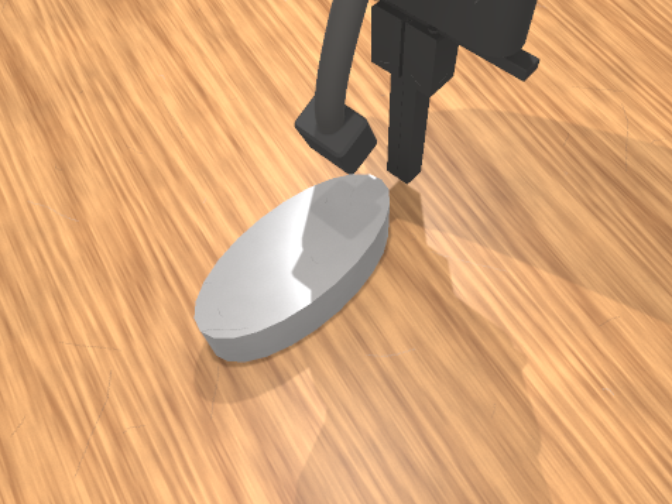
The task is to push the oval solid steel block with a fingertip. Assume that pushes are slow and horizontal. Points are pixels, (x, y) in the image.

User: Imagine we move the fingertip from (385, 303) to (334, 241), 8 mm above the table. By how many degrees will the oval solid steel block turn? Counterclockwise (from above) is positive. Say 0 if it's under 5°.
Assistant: 31
